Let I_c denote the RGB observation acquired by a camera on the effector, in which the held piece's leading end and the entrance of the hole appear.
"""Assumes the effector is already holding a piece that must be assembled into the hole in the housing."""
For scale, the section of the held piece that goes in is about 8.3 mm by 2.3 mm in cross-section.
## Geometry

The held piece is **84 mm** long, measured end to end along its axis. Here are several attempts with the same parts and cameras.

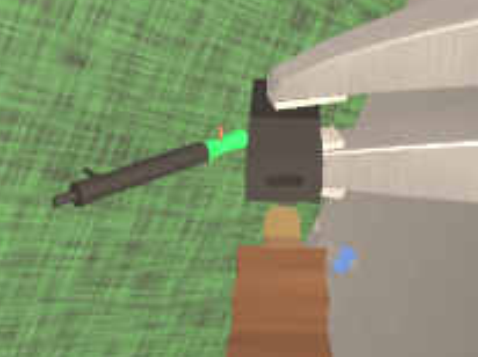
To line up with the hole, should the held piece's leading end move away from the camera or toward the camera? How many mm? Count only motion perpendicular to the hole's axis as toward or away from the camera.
0.0 mm
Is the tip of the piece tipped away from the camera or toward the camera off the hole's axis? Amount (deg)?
0°
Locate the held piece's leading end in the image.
(282, 208)
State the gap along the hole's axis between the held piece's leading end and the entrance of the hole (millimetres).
10.9 mm

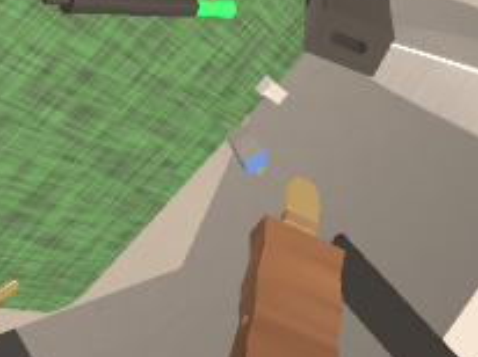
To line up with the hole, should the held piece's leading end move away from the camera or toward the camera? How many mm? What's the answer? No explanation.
toward, 21.8 mm
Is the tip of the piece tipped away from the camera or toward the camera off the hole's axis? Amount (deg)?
toward, 5°
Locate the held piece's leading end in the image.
(303, 180)
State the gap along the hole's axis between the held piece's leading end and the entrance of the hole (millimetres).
24.9 mm

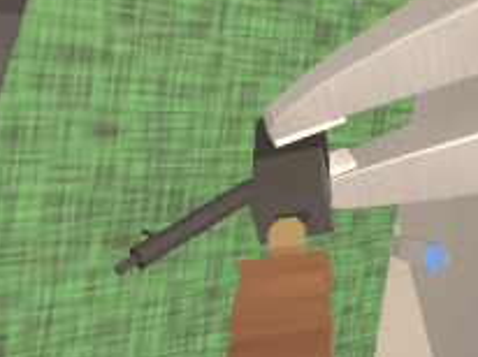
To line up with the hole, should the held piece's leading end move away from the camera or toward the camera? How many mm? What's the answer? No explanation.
away, 6.0 mm
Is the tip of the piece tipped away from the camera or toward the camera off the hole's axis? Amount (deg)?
away, 4°
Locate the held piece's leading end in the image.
(287, 220)
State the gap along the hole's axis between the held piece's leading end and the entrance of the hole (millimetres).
8.6 mm

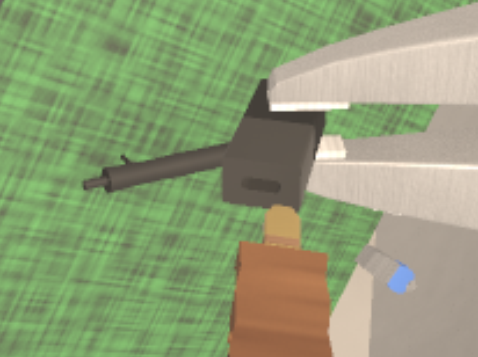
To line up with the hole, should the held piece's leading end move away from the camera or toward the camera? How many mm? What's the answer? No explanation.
toward, 2.0 mm
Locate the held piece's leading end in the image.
(282, 208)
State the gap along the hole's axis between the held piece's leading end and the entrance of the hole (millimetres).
2.6 mm

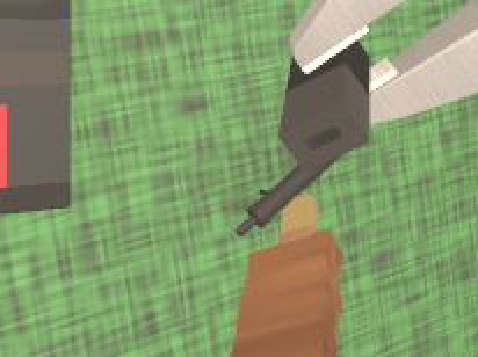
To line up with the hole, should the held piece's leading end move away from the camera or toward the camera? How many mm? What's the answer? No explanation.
toward, 6.6 mm
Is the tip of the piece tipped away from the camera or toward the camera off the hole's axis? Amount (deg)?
0°
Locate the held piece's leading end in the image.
(301, 198)
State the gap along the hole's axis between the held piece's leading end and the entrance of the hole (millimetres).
15.2 mm

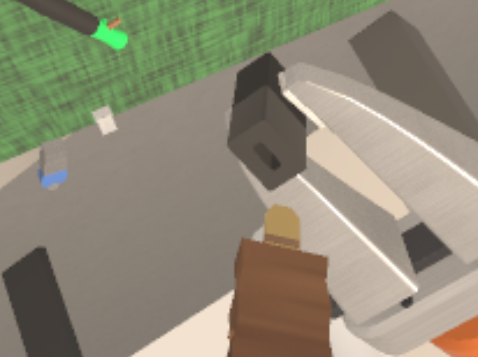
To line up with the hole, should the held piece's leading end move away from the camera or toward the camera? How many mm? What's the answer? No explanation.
away, 3.1 mm
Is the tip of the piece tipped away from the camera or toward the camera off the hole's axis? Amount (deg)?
0°
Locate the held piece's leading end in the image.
(282, 208)
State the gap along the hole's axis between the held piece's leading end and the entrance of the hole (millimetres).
25.9 mm

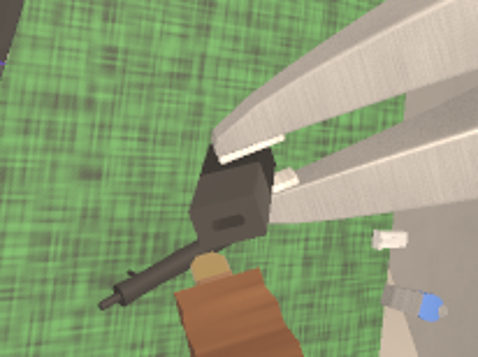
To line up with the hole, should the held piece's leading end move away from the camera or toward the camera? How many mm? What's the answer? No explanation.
away, 7.2 mm
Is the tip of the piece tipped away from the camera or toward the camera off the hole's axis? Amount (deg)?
away, 11°
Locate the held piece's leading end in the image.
(205, 256)
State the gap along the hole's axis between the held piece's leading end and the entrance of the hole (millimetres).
27.8 mm
